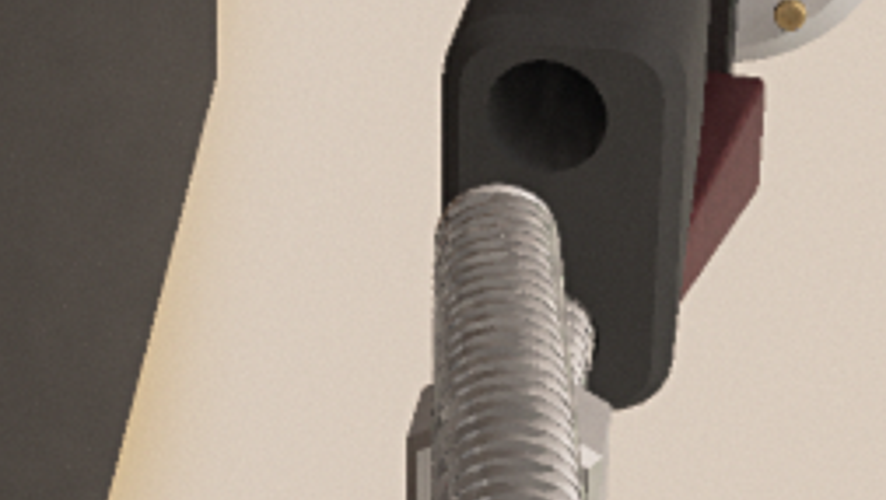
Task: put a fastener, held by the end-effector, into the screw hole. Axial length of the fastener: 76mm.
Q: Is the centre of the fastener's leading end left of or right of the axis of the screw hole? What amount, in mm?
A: Left, 1.4 mm
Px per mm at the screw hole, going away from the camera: 8.7
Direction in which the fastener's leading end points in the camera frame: [-0.01, -0.39, 0.92]
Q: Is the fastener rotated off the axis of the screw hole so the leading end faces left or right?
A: Left
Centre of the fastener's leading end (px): (496,236)
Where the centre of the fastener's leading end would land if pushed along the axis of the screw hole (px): (524,140)
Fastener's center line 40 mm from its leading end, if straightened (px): (423,485)
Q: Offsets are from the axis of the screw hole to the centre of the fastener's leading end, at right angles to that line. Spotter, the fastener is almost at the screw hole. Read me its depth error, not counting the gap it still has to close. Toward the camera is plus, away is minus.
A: -3.3 mm
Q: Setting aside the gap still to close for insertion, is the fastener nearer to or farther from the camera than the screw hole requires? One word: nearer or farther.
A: farther
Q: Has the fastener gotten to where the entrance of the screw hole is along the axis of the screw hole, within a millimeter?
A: No
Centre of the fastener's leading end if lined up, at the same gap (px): (519,210)
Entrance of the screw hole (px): (545,116)
